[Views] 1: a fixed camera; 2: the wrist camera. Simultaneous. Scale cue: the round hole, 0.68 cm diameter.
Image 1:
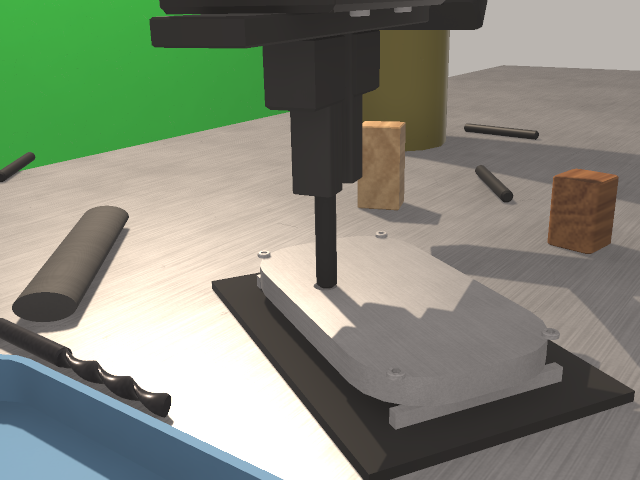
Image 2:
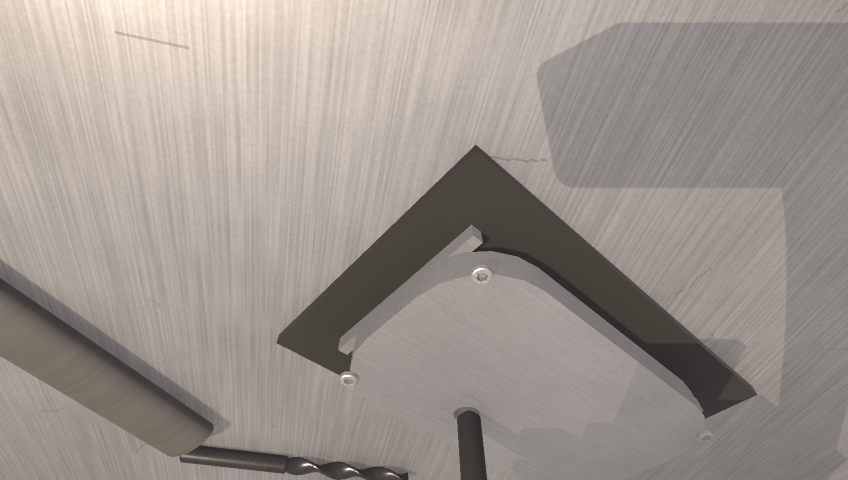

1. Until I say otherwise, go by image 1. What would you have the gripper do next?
It's lined up and straight, so push it straight in.
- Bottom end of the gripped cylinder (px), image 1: (326, 285)
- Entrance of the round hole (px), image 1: (325, 285)
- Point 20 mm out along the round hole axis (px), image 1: (324, 224)
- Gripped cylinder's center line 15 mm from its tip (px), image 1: (325, 240)
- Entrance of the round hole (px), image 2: (466, 414)
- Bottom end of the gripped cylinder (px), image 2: (468, 415)
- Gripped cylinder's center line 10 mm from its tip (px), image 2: (471, 450)
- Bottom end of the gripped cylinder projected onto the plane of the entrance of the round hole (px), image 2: (468, 415)
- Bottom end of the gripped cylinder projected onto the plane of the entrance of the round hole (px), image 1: (326, 286)
